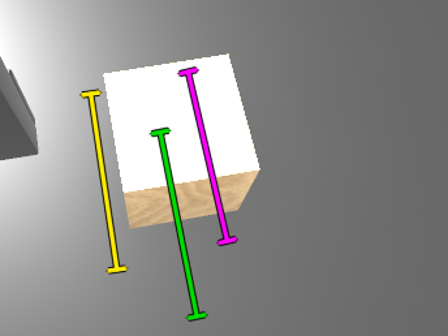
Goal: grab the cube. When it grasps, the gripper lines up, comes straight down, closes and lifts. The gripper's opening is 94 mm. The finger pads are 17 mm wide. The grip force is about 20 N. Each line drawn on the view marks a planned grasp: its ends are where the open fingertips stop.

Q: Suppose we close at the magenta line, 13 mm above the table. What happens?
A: It's held firmly, and lifts cleanly.
